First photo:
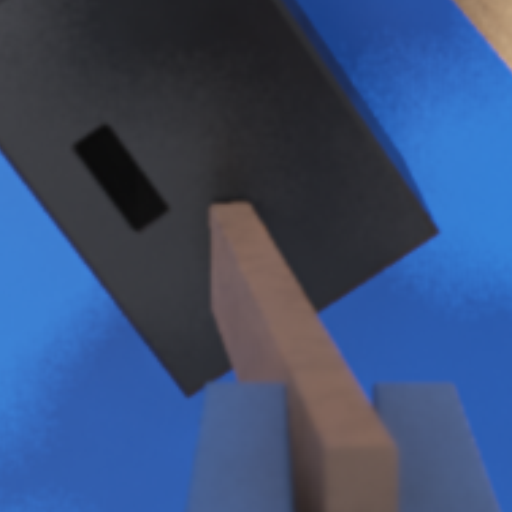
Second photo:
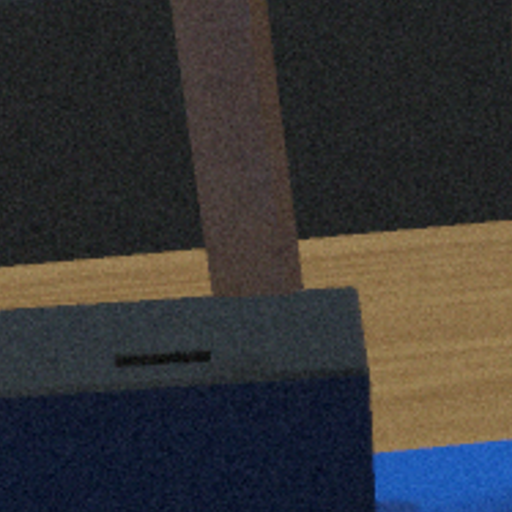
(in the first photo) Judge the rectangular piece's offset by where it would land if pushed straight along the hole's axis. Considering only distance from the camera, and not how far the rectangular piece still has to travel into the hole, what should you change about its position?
Move it closer to the camera
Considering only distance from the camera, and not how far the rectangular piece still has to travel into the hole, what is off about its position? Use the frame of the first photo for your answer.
It is too far from the camera
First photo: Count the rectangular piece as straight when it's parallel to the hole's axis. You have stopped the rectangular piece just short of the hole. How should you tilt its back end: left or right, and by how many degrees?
Left, 3°
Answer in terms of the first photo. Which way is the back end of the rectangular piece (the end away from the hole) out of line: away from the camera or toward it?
Toward it
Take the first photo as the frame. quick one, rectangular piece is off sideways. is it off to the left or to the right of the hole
to the right
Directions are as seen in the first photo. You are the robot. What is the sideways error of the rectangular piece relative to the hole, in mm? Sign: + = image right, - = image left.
+13.2 mm
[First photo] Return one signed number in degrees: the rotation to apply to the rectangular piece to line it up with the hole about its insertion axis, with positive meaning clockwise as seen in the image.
-34
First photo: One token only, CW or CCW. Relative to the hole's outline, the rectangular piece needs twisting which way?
CCW
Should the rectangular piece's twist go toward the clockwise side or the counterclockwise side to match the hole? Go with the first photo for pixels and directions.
counterclockwise
